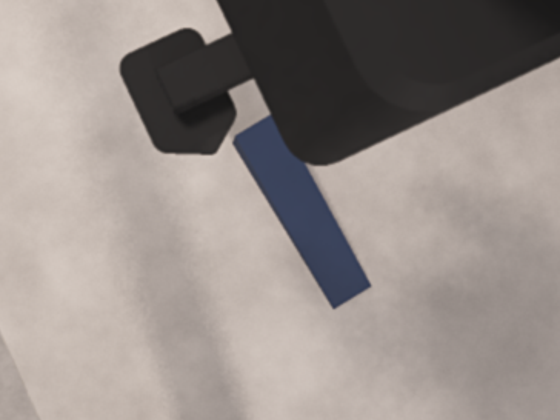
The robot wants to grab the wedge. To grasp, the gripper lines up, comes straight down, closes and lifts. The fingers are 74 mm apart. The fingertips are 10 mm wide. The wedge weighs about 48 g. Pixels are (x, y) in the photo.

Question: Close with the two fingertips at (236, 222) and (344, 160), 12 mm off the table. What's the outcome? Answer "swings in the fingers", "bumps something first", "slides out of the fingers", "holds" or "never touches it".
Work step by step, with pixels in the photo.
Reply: Way in: clear.
The fingers overlap it by 8 mm from their tips.
Width at the pads: 26 mm
Once gripped, the pads press on it head-on.
Weight: about 48 g
Center of mass: (290, 190), 1 mm horizontally from the middle of where it's gripped
The pads can hold that.
Answer: holds
